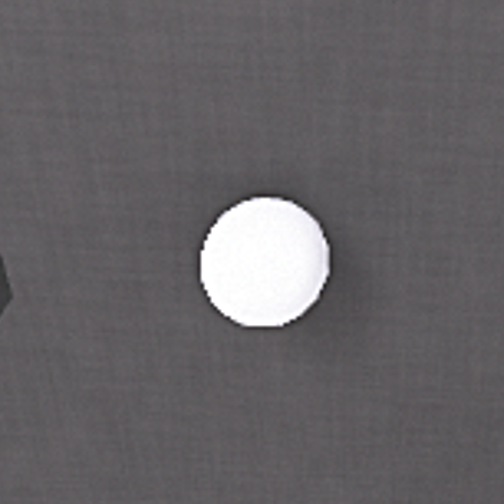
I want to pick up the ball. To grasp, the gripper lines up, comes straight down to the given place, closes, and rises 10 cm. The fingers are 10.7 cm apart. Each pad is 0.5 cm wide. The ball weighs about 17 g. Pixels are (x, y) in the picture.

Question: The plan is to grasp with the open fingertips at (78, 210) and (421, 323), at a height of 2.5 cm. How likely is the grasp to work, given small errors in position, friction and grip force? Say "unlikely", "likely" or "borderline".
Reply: borderline
